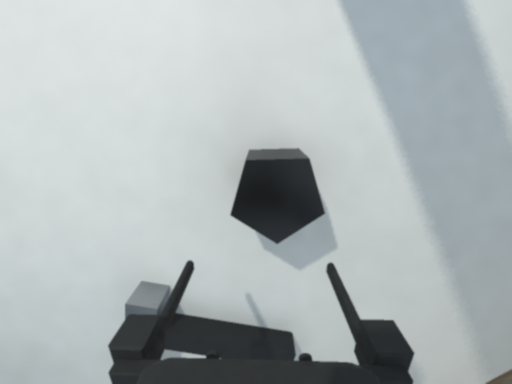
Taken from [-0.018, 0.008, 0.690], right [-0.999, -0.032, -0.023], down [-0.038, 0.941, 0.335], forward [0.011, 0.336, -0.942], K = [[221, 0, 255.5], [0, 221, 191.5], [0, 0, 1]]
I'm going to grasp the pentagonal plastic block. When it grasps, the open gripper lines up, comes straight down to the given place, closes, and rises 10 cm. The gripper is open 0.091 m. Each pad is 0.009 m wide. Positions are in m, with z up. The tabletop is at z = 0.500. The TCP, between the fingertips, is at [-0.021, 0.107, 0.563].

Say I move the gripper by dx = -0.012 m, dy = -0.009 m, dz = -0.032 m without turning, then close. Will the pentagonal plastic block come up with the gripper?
No.

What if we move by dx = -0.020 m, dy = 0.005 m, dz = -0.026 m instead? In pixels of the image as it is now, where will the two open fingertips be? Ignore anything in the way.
[228, 249] and [341, 251]

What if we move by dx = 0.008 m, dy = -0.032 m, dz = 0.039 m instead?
[150, 261] and [341, 265]

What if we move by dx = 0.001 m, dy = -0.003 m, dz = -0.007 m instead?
[195, 255] and [322, 257]

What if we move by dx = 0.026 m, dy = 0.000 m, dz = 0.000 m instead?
[157, 263] and [288, 265]

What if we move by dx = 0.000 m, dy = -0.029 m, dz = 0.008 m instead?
[187, 233] and [336, 235]

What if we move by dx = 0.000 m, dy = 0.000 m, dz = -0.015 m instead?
[200, 251] and [320, 253]

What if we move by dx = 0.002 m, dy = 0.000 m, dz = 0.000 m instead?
[191, 264] and [322, 266]

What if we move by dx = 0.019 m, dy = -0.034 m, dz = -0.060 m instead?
[190, 189] and [291, 190]
